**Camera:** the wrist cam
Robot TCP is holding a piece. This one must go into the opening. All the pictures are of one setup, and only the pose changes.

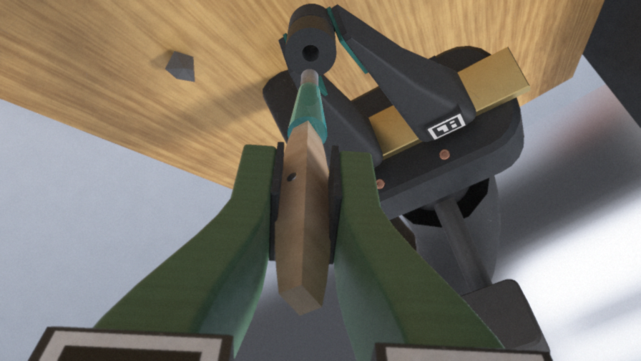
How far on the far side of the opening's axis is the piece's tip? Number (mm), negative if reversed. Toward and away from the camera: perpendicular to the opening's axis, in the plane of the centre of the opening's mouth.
0.1
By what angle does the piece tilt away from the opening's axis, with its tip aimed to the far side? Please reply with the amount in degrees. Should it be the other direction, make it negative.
0.2
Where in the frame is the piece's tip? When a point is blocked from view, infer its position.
(309, 75)
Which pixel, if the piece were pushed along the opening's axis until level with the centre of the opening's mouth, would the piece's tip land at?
(310, 53)

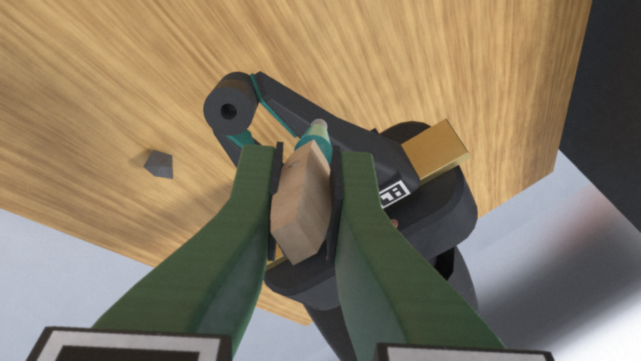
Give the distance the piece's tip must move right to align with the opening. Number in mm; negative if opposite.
-26.8
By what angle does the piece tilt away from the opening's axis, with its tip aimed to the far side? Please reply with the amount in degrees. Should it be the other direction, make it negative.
4.7
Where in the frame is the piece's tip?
(319, 126)
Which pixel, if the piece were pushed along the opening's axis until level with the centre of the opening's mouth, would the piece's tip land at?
(318, 114)

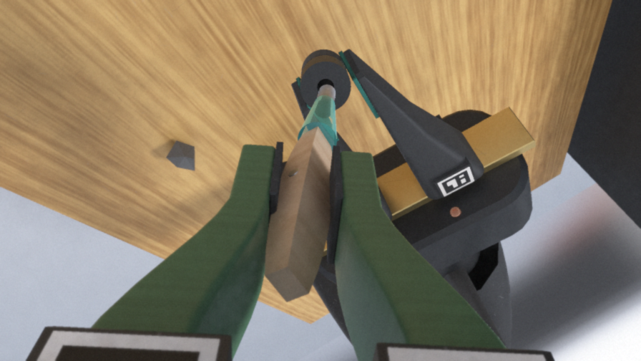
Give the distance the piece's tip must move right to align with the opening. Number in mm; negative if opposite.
-0.1
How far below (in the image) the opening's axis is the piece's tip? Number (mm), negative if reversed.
-1.6
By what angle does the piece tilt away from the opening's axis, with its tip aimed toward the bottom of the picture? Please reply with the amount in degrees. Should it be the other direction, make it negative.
-6.8
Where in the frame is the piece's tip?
(327, 91)
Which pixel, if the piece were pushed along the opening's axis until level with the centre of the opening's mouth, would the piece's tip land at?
(326, 82)

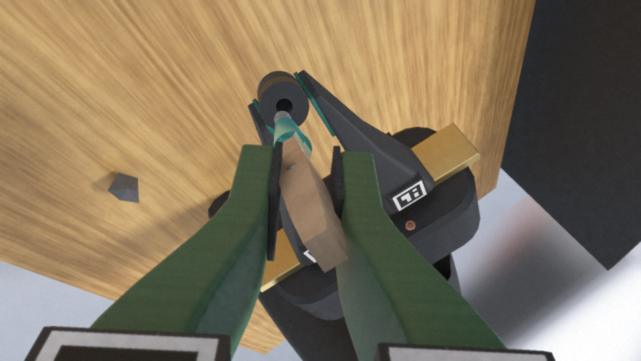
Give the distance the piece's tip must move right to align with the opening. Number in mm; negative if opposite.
1.5
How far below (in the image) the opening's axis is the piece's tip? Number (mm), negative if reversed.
0.7
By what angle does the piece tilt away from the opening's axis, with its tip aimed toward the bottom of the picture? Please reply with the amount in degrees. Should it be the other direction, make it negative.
-0.2
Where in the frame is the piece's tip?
(282, 118)
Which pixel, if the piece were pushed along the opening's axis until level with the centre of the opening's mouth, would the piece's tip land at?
(279, 109)
